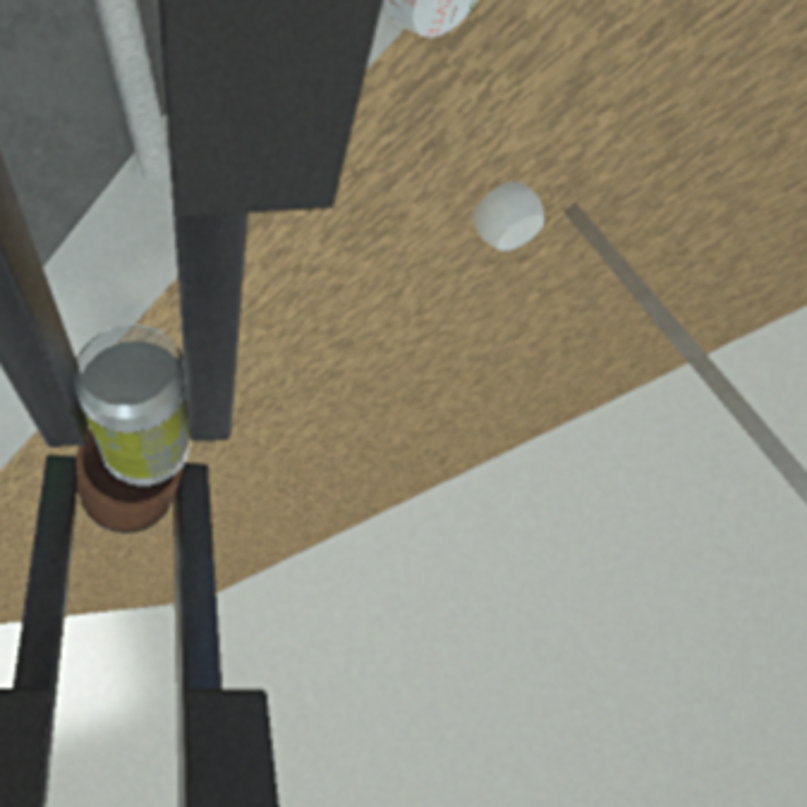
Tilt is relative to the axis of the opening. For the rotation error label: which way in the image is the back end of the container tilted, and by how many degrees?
Left, 11°

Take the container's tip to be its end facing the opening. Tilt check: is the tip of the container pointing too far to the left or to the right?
right

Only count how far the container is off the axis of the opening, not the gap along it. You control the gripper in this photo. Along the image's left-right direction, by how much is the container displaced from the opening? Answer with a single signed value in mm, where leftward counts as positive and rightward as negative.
-4.2 mm

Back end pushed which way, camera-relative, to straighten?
Away from the camera.

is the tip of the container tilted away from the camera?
yes
